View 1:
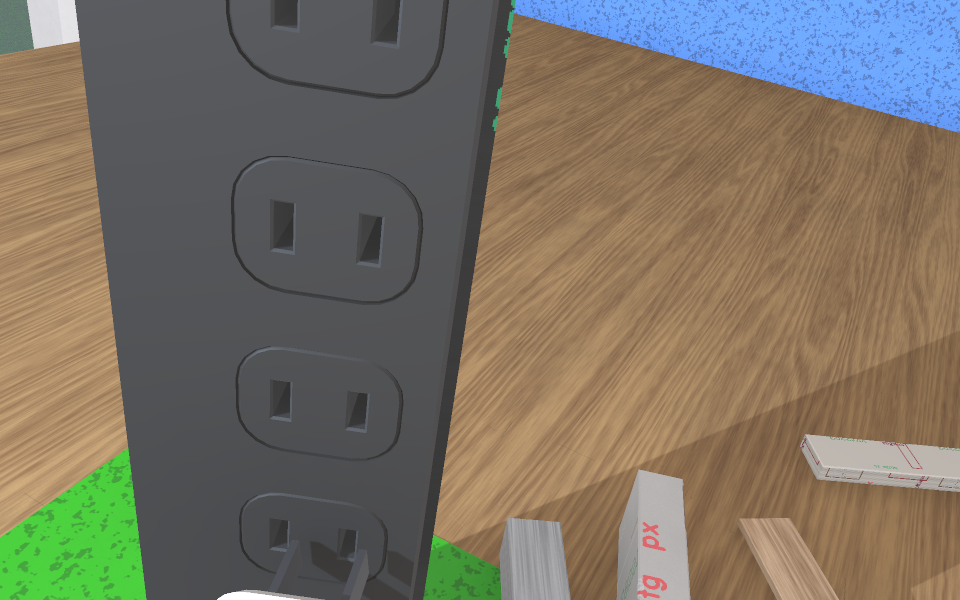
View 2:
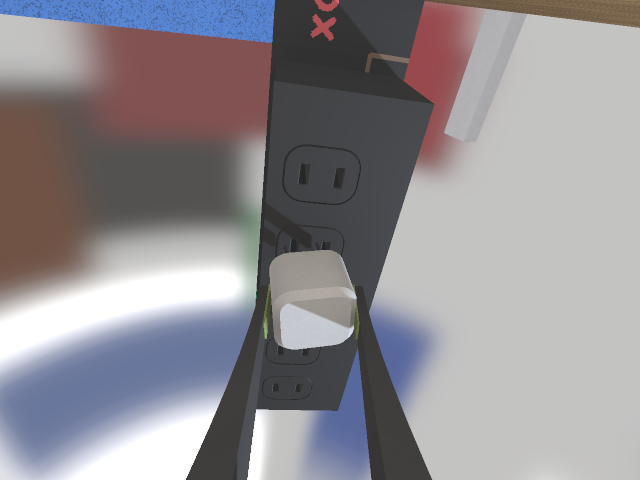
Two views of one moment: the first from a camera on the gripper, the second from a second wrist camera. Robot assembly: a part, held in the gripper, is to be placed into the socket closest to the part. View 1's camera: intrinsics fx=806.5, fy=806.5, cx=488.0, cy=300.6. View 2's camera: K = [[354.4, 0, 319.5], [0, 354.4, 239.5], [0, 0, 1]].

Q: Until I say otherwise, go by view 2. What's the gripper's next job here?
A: Swing the part's back end 5 degrees left, pivoting on its tip. Twist it 7 degrees clockwise, as seen from its back end. Shift the part 3.7 mm right and 1.3 mm to the far side. Then push it straight in.

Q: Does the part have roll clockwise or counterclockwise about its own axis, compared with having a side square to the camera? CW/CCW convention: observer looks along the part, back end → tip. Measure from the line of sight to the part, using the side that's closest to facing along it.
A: Clockwise
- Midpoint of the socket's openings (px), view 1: (313,540)
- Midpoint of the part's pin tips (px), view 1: (331,555)
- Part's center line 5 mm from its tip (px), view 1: (322,577)
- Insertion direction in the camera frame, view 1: [0.06, -0.52, 0.85]
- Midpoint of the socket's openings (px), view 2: (309,248)
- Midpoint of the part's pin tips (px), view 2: (300,249)
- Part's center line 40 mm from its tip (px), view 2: (315,323)
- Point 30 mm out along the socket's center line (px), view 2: (313,300)
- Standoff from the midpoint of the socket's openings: 2.2 mm
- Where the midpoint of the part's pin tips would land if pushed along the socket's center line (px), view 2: (300,246)
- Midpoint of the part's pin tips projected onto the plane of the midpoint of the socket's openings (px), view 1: (333,545)

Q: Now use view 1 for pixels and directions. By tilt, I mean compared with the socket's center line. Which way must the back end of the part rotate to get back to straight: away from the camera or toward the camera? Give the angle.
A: Toward the camera, 3°
